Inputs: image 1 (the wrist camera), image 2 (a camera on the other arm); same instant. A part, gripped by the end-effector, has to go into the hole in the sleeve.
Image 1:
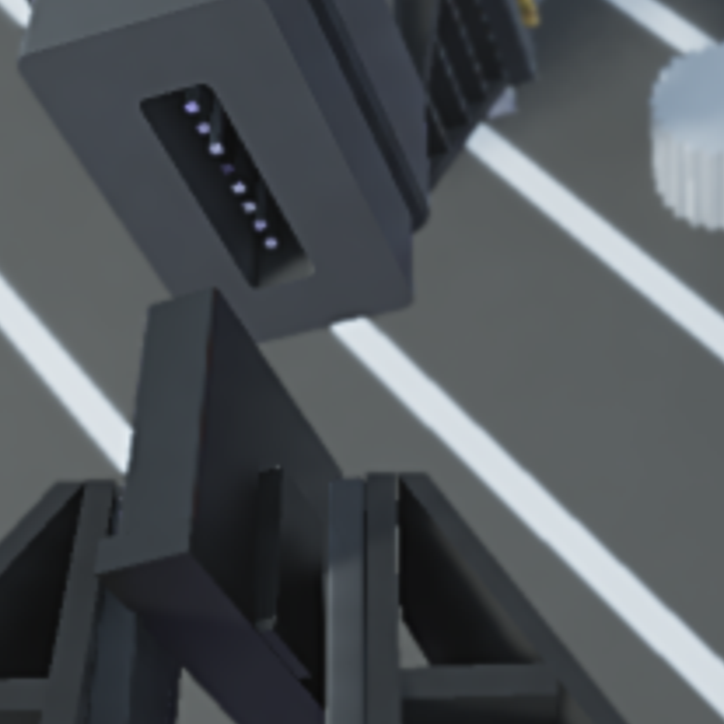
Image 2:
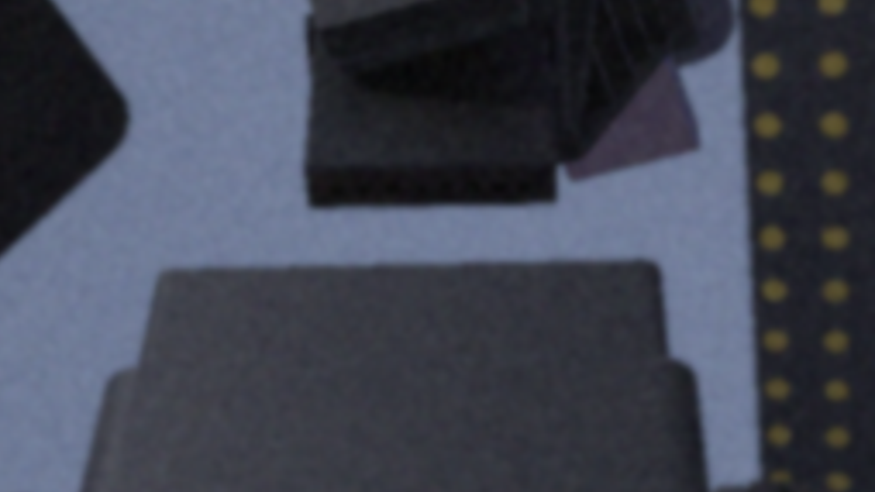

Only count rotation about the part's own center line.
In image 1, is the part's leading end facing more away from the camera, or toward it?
Away
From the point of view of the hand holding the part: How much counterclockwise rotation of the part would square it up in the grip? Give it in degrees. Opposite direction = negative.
-20
